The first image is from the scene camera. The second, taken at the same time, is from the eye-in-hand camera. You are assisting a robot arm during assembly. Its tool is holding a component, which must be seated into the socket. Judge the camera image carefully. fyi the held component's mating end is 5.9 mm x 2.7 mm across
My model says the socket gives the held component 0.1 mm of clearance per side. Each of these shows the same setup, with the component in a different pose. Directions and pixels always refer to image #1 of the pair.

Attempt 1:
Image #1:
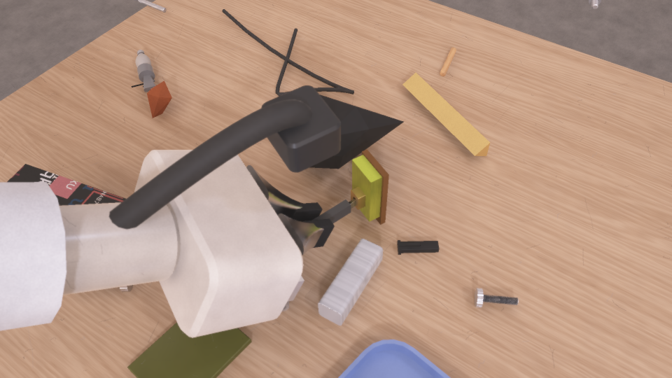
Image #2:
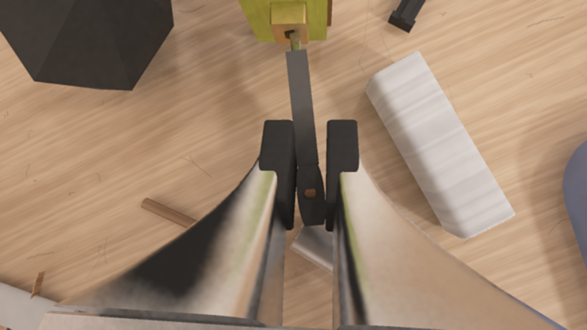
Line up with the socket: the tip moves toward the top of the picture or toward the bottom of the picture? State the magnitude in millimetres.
up, 1 mm
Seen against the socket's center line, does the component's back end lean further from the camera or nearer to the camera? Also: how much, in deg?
nearer, 3.5°
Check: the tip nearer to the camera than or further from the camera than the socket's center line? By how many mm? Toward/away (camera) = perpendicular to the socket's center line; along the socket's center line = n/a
nearer, 1 mm
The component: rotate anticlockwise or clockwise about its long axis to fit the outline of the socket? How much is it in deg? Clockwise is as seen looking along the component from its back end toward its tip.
0.0°

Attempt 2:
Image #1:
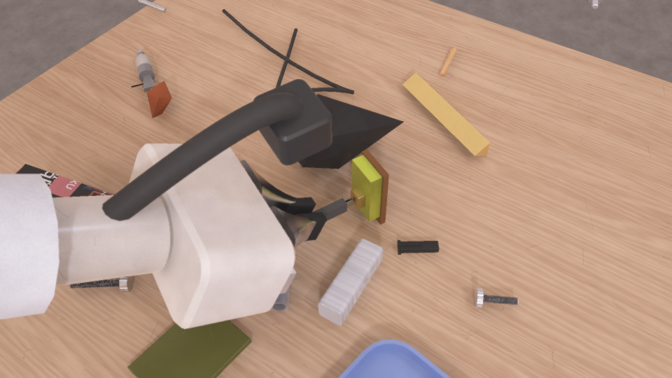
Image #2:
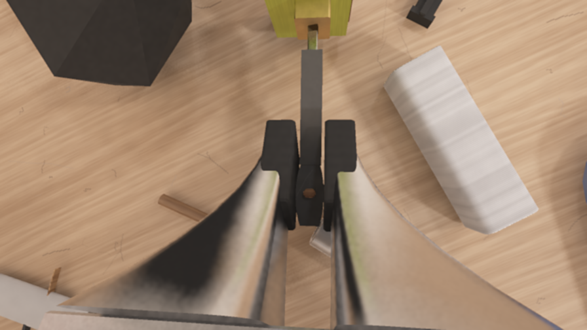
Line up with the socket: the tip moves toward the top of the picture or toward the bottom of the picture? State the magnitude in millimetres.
0 mm
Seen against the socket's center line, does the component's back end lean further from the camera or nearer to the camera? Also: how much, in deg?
0.0°
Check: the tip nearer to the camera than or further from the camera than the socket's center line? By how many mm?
0 mm
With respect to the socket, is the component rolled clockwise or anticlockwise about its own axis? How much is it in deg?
0.0°

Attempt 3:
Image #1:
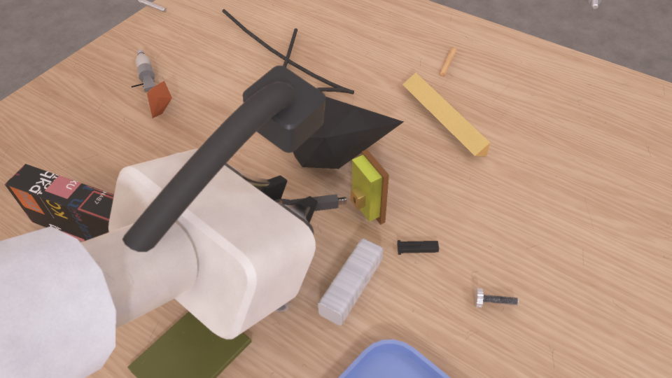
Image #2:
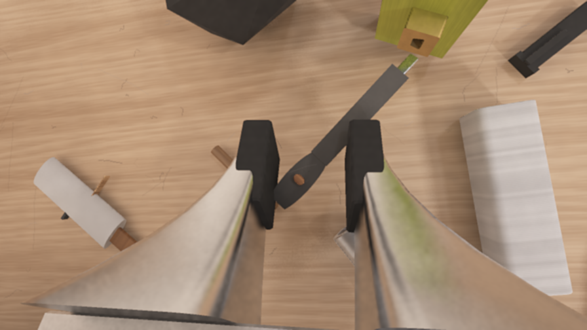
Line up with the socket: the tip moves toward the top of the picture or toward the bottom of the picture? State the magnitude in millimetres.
down, 2 mm
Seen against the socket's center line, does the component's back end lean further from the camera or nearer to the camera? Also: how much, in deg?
further, 11.8°
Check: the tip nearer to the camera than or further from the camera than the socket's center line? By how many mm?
nearer, 4 mm
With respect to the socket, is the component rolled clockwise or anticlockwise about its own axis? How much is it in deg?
clockwise, 4.4°

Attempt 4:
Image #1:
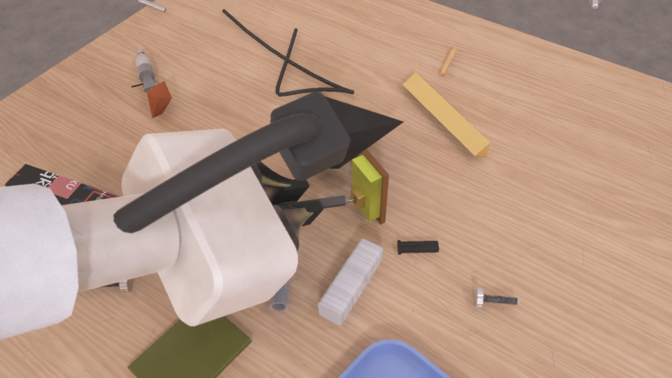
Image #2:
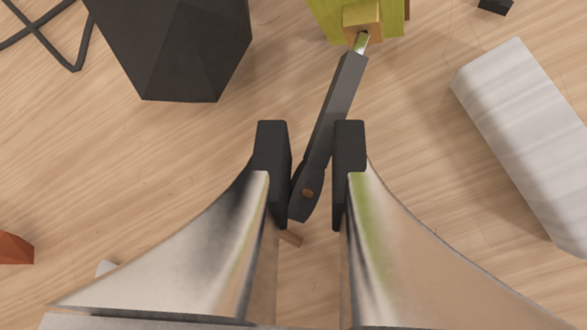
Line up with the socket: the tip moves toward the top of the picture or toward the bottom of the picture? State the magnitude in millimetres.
down, 1 mm
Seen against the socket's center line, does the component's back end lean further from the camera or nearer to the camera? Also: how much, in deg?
further, 12.0°
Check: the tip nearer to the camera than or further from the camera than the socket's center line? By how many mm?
nearer, 1 mm
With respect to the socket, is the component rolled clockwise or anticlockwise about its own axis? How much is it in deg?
clockwise, 27.7°
